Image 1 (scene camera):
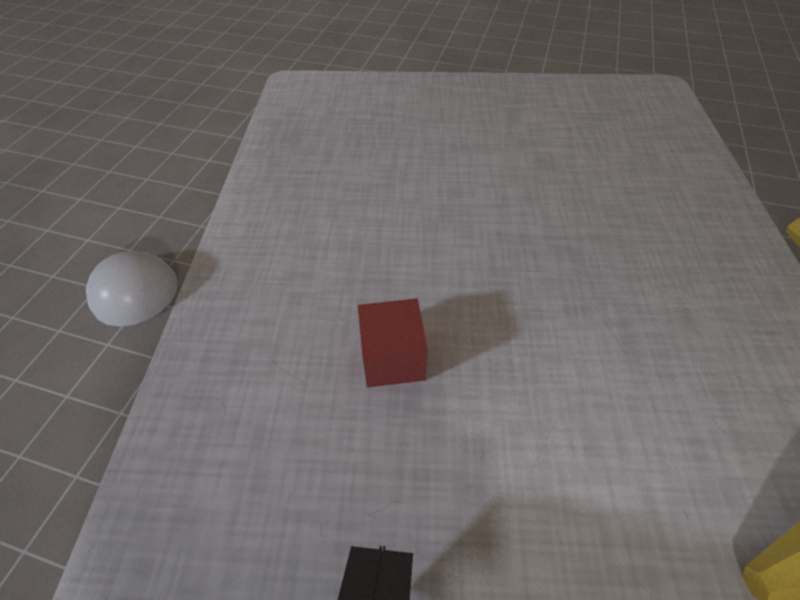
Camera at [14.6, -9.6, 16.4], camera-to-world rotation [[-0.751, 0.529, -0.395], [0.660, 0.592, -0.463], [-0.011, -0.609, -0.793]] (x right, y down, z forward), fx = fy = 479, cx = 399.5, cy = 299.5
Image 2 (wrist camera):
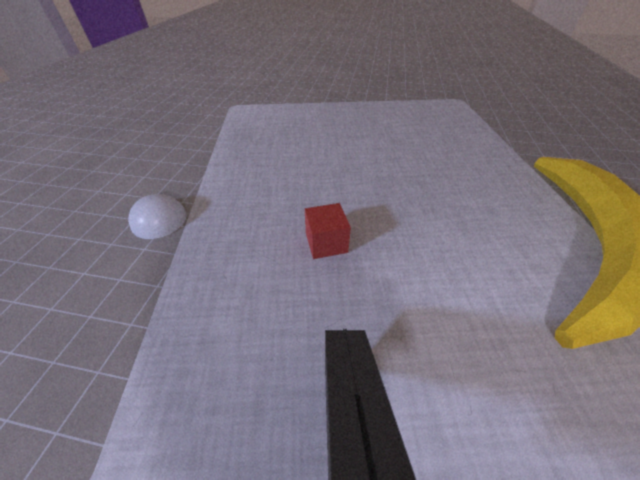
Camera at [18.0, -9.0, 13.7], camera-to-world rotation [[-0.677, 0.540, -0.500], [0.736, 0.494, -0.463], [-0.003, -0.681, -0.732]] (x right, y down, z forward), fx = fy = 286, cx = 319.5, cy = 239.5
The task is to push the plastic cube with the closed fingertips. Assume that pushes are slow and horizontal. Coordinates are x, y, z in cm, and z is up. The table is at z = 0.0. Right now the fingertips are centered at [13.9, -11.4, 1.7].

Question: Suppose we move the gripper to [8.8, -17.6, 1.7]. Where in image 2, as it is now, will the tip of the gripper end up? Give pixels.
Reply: [317, 221]

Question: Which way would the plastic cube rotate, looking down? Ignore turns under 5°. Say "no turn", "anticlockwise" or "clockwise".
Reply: clockwise

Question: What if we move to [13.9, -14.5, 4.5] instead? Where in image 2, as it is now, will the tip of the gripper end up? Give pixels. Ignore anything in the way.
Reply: [286, 272]

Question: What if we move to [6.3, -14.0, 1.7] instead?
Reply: [391, 228]
